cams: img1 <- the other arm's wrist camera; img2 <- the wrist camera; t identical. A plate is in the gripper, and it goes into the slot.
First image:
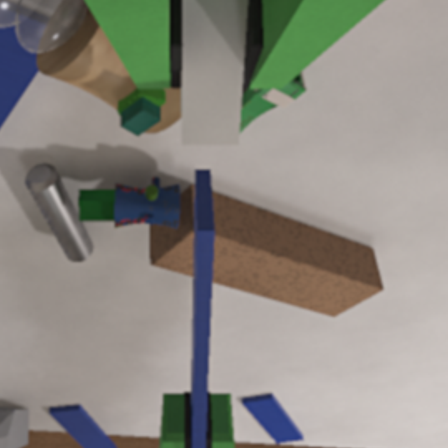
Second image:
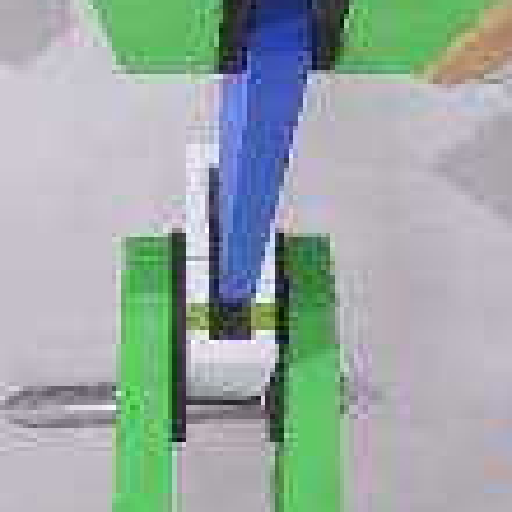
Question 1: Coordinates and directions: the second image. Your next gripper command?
It's lined up and straight, so slide it straight in.
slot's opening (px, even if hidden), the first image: (207, 104)
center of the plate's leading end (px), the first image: (204, 197)
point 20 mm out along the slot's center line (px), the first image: (205, 179)
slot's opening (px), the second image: (230, 251)
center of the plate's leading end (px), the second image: (236, 210)
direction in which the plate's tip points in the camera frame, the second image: [0.01, 0.26, 0.96]
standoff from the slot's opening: 25.2 mm
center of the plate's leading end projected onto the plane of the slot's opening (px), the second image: (230, 251)
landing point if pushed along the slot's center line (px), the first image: (207, 104)

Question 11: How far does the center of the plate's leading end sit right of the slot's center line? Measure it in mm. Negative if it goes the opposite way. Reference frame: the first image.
0.0

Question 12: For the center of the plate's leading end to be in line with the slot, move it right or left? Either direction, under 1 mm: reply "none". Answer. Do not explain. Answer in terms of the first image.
none
